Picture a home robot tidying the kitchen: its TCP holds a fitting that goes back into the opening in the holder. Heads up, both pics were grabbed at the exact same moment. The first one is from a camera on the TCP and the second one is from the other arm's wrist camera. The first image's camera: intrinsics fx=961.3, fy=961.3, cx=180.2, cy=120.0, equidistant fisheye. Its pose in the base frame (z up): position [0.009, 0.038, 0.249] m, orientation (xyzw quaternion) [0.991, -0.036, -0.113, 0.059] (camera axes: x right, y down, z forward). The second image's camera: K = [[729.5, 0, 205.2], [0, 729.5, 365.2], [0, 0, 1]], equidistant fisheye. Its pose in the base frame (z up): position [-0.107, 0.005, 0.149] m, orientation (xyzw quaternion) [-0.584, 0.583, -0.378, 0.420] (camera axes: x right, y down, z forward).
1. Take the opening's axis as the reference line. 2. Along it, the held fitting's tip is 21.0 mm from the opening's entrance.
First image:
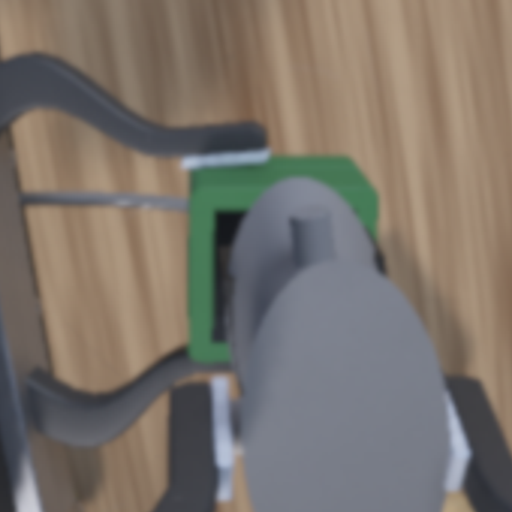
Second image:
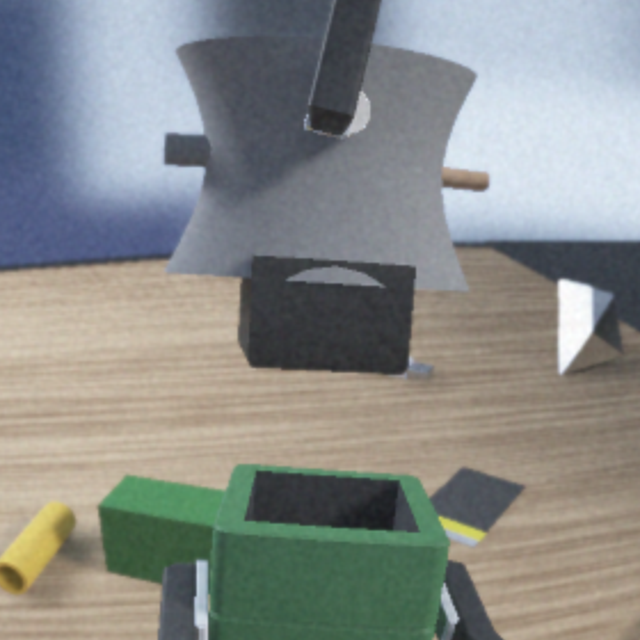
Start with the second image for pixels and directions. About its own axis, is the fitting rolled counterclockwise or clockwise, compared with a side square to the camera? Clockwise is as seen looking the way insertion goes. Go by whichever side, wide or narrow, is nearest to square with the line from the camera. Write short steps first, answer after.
Across its leading end, its midline runs from x=245, y=357 to x=383, y=363
Square to the camera, that would run from x=245, y=355 to x=385, y=365
So it's rolled about 10° counterclockwise
Answer: counterclockwise

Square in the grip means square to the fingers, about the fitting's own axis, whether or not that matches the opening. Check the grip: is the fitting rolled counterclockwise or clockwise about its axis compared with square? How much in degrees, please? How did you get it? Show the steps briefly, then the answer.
Across its leading end, its midline runs from x=245, y=357 to x=383, y=363
Square in the fingers, that would run from x=245, y=355 to x=385, y=365
So it's rolled about 9° counterclockwise
Answer: counterclockwise, 9°

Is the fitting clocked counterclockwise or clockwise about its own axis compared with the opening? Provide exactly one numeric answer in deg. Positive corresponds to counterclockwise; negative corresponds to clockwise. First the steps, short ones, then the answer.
Across its leading end, its midline runs from x=245, y=357 to x=383, y=363
Matched to the opening, that would run from x=245, y=355 to x=385, y=365
So it's rolled about 9° counterclockwise
Answer: 9

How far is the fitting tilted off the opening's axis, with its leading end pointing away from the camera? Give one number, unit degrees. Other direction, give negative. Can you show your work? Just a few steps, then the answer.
If it were straight, the fitting would be seen about 82° from end-on
It's seen about 82° from end-on
Its back end leans 82 - 82 = 0°
Answer: 0
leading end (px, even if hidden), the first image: x=300, y=302
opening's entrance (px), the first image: x=283, y=277
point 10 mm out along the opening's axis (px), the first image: x=289, y=299
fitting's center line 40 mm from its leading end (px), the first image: x=342, y=434
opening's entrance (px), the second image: x=330, y=498
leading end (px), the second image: x=315, y=360
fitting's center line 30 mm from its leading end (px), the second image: x=327, y=155
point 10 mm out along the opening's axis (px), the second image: x=336, y=435
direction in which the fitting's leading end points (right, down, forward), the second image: [-0.05, 0.99, 0.15]
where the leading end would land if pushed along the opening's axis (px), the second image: x=304, y=496
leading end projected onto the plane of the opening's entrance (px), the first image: x=284, y=256
